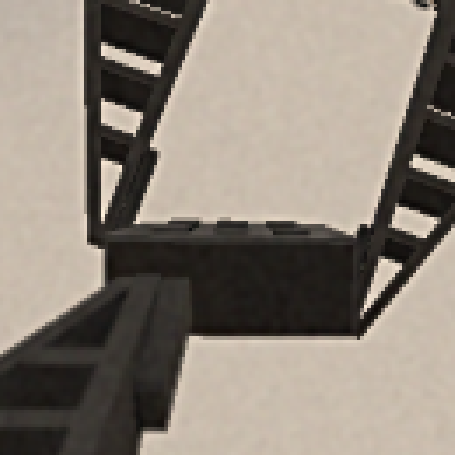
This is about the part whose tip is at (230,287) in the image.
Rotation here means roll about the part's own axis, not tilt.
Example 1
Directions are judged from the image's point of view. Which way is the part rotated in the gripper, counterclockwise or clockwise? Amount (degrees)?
counterclockwise, 19 degrees
